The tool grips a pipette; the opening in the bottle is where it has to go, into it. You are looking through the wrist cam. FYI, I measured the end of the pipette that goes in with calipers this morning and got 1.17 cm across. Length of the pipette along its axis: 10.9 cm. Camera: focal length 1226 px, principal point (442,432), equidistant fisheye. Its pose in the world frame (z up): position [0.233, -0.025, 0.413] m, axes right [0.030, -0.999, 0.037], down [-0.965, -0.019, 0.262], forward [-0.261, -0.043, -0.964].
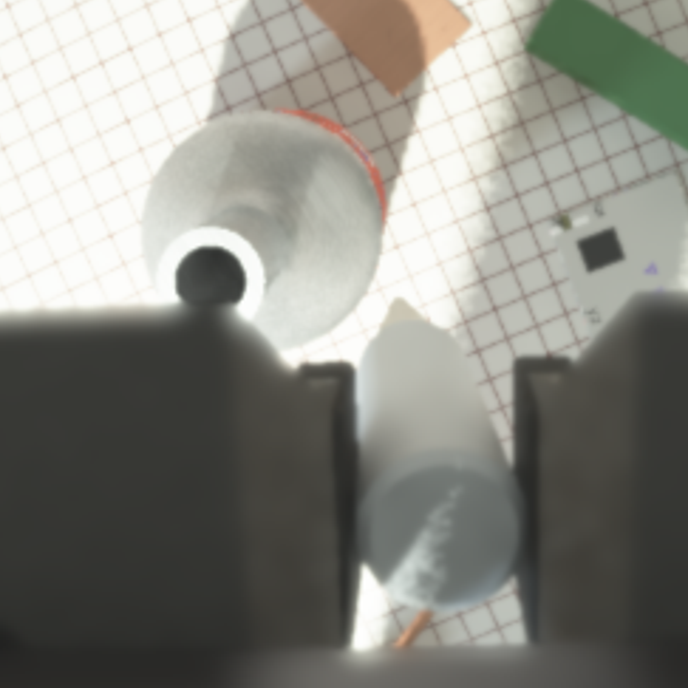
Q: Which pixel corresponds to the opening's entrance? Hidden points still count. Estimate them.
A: (210,281)
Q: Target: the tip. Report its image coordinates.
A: (398,302)
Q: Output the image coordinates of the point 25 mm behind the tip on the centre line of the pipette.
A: (404,330)
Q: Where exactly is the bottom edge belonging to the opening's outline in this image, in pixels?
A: (211,318)
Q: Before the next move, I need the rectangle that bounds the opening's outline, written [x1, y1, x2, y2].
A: [173, 244, 247, 318]
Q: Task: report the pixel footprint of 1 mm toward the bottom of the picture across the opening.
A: 5.0
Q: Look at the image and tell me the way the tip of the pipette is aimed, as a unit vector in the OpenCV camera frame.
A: [-0.07, -0.26, 0.96]
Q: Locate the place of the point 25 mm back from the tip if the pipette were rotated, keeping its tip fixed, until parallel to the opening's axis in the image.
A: (399,330)
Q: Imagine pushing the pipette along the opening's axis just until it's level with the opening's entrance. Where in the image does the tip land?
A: (398,266)
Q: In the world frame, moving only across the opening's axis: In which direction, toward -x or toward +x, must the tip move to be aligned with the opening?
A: -x
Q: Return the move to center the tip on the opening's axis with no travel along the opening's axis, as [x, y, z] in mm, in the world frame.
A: [-3.6, 37.2, 0.0]
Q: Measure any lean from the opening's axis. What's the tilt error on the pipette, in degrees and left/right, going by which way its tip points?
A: 2° left
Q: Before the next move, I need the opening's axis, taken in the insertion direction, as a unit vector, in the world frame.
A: [0.00, 0.00, -1.00]
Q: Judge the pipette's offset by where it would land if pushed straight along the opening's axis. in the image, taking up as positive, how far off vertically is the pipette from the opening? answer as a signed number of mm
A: +2 mm
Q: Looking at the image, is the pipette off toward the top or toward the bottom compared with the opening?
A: It's off toward the top of the image.
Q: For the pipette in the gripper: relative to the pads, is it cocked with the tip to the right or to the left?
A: Left
